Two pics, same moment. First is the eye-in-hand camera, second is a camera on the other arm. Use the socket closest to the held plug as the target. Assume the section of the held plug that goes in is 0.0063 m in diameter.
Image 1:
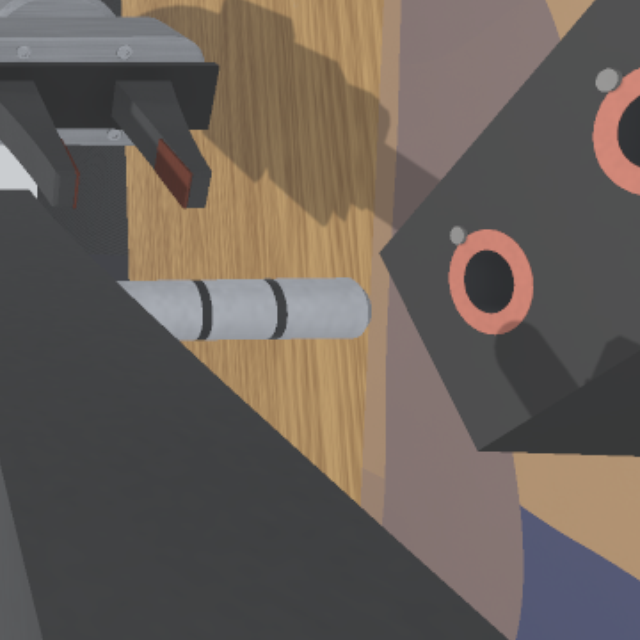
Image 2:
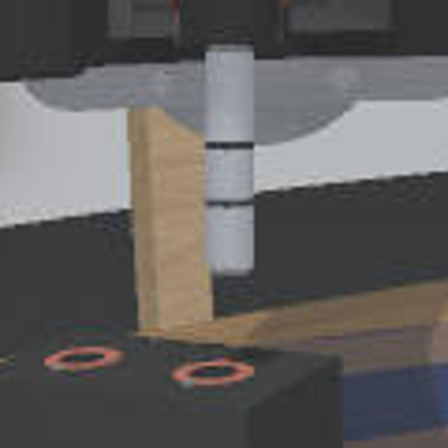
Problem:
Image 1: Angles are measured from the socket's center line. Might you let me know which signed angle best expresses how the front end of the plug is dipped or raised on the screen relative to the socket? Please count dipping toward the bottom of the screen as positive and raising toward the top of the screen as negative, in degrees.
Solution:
-2°
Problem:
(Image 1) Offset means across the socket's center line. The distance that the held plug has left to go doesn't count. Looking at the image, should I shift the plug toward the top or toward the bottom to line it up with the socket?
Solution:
Shift it toward the top of the image.
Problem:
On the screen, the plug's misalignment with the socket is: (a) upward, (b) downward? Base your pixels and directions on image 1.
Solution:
(b) downward
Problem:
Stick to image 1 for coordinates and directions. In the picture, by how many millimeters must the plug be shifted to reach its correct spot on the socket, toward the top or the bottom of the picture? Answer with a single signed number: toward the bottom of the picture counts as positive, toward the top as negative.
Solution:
-3 mm
